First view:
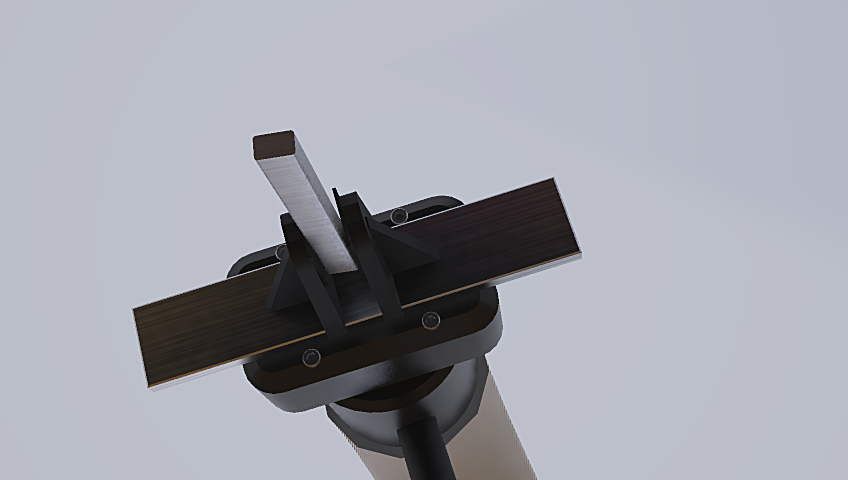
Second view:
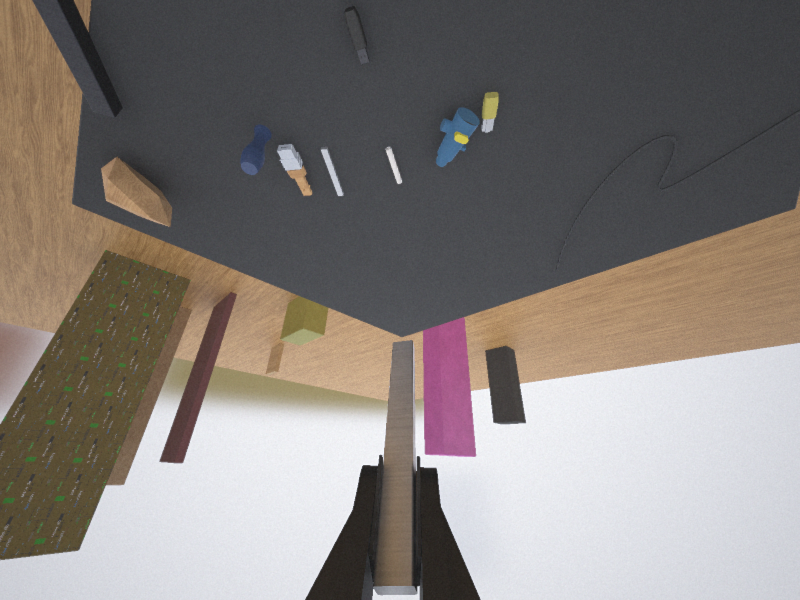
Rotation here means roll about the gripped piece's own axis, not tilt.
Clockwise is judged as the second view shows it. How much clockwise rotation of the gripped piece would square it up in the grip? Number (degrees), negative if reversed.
10
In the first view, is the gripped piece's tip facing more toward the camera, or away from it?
Toward
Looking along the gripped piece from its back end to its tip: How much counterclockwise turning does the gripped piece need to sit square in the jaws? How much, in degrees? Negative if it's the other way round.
-10
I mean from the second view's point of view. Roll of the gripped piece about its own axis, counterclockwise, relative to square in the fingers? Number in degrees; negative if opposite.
10
